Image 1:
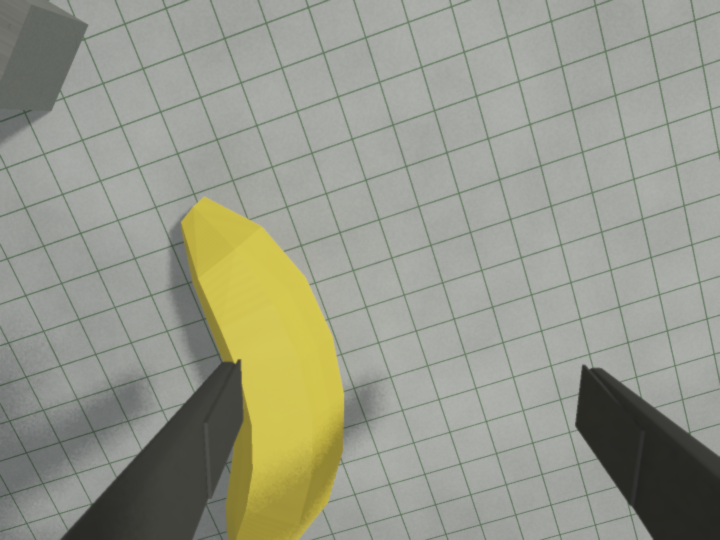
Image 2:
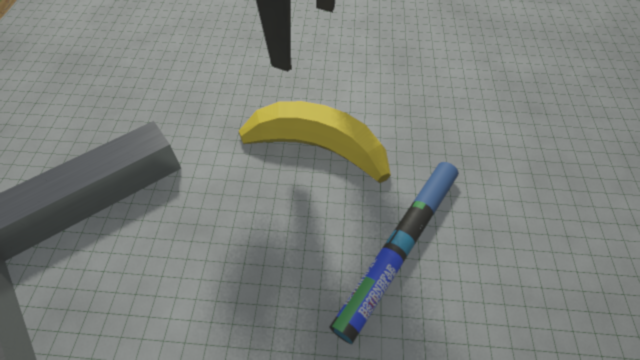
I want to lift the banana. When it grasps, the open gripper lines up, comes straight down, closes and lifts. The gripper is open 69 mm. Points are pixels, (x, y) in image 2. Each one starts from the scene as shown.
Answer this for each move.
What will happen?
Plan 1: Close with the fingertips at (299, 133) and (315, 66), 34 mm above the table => The fingers miss it, and close on air.
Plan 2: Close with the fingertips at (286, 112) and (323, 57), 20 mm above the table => A finger hits the banana on the way in.
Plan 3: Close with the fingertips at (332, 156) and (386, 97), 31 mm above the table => The fingers miss it, and close on air.
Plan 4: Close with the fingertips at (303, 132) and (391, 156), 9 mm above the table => A finger hits the banana on the way in.
